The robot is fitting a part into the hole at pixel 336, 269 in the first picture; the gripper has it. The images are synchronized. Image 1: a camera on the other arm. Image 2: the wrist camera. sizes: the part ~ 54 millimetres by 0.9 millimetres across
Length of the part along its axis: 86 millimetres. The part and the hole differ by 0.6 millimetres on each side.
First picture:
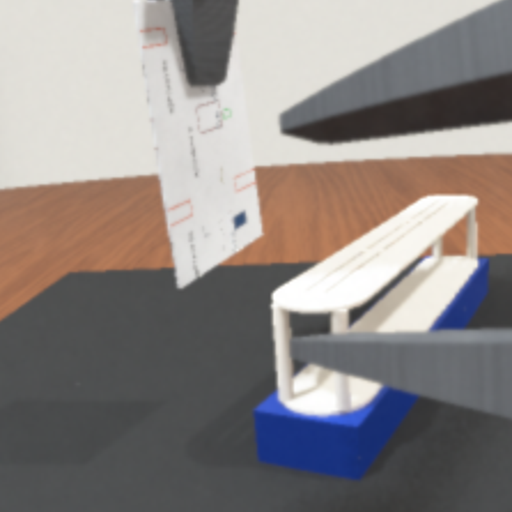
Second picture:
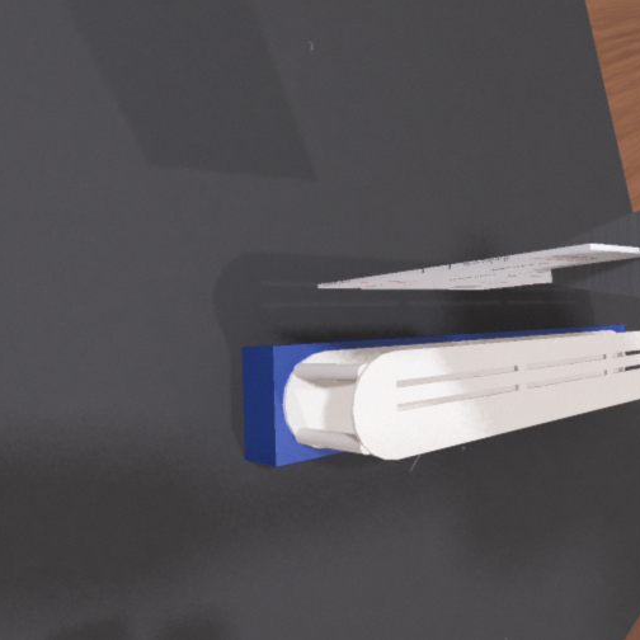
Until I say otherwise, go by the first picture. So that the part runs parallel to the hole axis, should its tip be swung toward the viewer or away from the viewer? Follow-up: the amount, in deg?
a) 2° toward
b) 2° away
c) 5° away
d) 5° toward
d
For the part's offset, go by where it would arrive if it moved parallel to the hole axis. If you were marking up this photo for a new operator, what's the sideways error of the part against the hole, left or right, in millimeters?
Left, 38.5 mm
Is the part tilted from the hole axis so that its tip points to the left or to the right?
Right
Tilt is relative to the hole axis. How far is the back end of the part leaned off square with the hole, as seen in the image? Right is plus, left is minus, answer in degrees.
-3°
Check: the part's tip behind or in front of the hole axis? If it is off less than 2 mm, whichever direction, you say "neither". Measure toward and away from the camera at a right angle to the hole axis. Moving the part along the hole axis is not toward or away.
In front
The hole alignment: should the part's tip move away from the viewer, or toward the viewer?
Away
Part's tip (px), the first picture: (224, 259)
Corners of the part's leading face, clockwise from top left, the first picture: (180, 287), (258, 236), (260, 236), (183, 287)
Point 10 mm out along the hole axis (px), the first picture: (335, 242)
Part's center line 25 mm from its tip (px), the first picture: (213, 186)
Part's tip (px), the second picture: (408, 287)
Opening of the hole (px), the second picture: (463, 375)
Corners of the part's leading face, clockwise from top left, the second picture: (322, 284), (477, 286), (477, 289), (323, 288)
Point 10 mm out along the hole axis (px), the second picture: (486, 376)
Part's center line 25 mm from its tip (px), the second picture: (466, 280)
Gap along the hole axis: 0.0101 m
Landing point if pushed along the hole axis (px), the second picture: (385, 289)
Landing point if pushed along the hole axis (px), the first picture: (226, 288)
